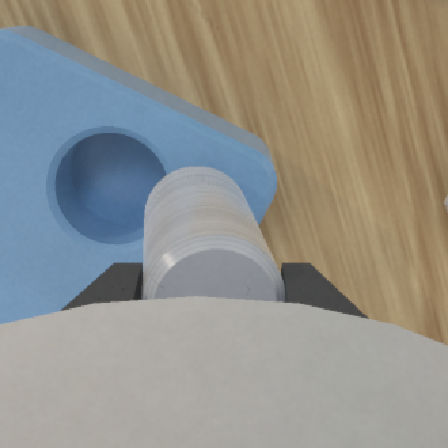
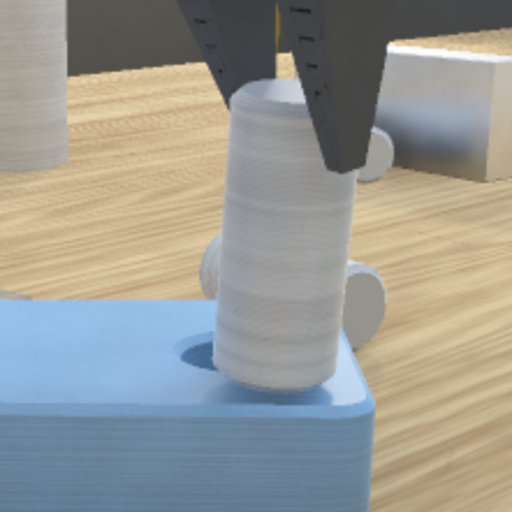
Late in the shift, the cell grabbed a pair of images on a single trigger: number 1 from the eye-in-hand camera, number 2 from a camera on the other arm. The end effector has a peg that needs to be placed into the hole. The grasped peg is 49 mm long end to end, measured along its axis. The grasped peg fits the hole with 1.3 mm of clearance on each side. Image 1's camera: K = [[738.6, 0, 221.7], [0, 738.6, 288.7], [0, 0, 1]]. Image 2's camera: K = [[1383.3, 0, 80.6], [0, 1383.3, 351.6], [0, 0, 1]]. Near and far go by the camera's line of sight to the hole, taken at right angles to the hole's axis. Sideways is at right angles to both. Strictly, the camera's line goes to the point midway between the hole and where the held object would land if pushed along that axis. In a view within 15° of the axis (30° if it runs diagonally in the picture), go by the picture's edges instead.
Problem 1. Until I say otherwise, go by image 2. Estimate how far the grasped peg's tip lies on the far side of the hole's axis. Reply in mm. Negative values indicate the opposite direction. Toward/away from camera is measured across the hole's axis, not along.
-17.4
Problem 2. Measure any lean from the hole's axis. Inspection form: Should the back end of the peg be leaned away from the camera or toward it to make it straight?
The back end should be leaned 5° away from the camera.
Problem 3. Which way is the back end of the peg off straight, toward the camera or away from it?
Toward the camera, by 5°.
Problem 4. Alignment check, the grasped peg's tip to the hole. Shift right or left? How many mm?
5.1 mm left
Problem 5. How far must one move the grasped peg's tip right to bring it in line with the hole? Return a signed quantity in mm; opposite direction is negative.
-5.1
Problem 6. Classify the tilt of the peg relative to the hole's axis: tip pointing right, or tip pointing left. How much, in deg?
3 degrees left
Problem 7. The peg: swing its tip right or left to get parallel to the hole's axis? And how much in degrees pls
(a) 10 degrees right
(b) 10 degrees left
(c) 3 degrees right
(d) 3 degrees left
c
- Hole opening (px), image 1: (111, 192)
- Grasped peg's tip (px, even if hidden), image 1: (196, 215)
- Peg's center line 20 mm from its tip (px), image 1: (202, 245)
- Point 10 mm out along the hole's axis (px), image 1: (103, 204)
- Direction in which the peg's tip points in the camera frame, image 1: [-0.09, -0.37, 0.93]
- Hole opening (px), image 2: (244, 350)
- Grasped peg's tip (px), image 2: (273, 371)
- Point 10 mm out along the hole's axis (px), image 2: (246, 298)
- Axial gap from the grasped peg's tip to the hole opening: 1.9 mm
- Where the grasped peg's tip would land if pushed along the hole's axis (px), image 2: (272, 381)
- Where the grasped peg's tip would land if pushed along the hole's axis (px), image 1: (196, 212)
